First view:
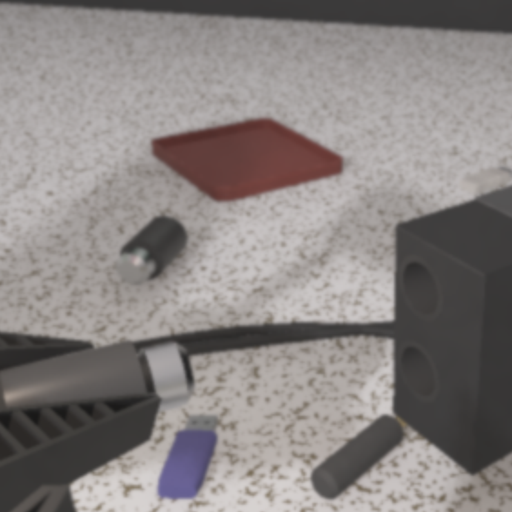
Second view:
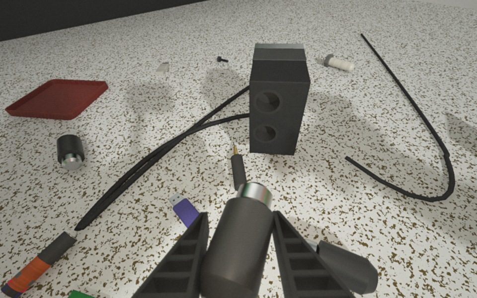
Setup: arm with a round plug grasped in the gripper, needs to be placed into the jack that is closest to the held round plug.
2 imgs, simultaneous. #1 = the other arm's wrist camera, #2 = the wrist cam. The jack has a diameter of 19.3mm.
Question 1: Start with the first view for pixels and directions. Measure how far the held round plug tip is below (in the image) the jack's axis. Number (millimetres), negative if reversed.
-2.2
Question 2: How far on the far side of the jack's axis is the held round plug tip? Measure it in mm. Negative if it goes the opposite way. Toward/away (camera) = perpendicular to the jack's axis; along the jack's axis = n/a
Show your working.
The first view: leading end at [188, 370], jack at [420, 288]
The second view: leading end at [257, 189], jack at [267, 102]
Let g be the gap along the axis, d the offset away from the first view's camera, and s the offset downward in the first view
s ≈ -2.2 mm
In the first view it looks 71.6 mm out along the axis: 0.83 g + 0.56 d = 71.6
In the second view it looks -3.5 mm across the axis (right is positive): -0.82 d + 0.58 s = -3.5
Solving: g = 84.4 mm, d = 2.7 mm
So: +2.7
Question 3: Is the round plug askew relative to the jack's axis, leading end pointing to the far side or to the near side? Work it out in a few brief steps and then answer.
If it were straight, the round plug would be seen about 71° from end-on
It's seen about 81° from end-on
Its back end leans 81 - 71 = 10° to the far side, so its leading end points to the near side
So: near side
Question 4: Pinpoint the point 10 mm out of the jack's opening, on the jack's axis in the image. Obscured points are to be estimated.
[397, 296]
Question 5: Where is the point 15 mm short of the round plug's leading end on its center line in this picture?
[135, 384]
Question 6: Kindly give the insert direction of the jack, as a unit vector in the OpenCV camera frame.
[0.75, -0.25, 0.61]
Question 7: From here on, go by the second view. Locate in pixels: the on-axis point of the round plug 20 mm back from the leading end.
[246, 222]
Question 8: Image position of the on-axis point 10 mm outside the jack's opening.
[267, 109]
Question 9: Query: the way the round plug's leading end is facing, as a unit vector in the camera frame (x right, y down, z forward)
[0.31, -0.70, 0.64]
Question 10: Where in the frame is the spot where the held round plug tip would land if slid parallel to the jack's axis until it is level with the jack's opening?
[263, 102]
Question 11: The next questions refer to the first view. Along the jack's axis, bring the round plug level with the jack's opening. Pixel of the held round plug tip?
[414, 284]
